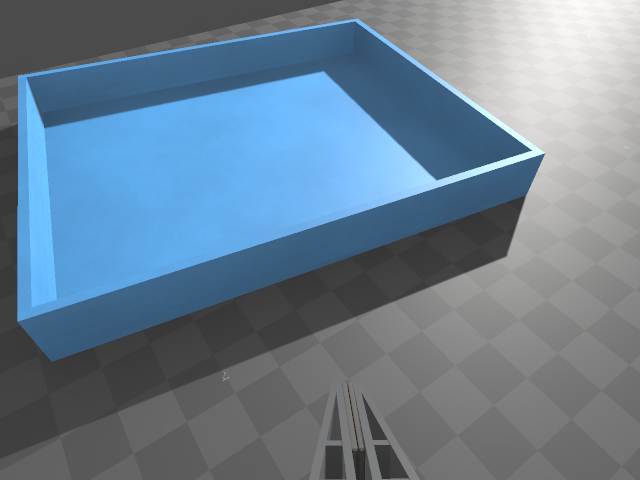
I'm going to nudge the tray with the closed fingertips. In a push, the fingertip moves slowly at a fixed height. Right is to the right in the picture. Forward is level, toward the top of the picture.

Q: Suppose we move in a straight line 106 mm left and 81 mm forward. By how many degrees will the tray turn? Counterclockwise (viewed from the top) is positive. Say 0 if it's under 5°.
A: -22
